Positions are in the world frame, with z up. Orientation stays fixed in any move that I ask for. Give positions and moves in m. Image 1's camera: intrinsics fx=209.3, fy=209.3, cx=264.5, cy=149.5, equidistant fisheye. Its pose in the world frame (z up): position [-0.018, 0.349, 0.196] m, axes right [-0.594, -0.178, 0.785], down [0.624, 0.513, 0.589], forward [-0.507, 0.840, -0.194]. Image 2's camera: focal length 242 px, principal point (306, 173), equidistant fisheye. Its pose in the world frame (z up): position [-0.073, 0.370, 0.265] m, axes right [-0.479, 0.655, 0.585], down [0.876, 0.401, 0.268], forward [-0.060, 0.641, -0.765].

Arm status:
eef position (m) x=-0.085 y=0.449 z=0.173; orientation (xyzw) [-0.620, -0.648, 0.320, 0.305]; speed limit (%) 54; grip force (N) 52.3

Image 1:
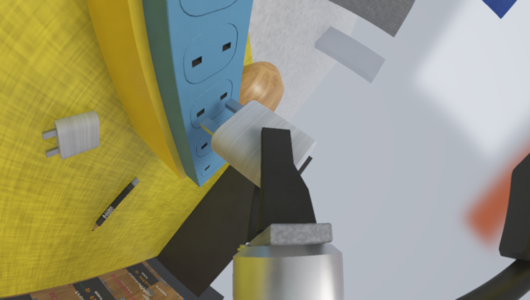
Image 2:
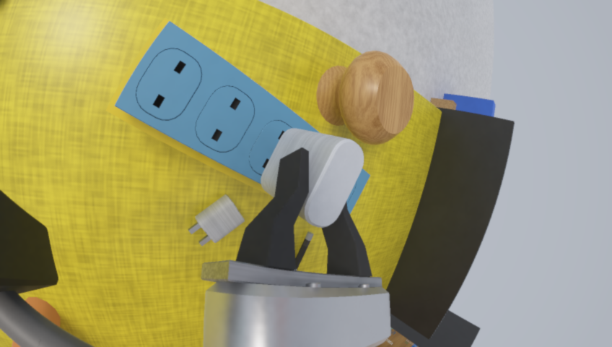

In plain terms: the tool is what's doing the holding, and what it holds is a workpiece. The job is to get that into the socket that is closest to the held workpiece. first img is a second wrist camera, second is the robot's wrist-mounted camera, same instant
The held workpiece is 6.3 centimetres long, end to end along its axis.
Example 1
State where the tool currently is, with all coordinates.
x=-0.085 y=0.449 z=0.173
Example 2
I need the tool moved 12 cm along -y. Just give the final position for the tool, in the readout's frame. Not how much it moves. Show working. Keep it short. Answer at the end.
Now at x=-0.085 y=0.449 z=0.173
Move by x=0.000 y=-0.120 z=0.000
x: -0.085 + 0.000 = -0.085
y: 0.449 - 0.120 = 0.329
z: 0.173 + 0.000 = 0.173
Answer: x=-0.085 y=0.329 z=0.173
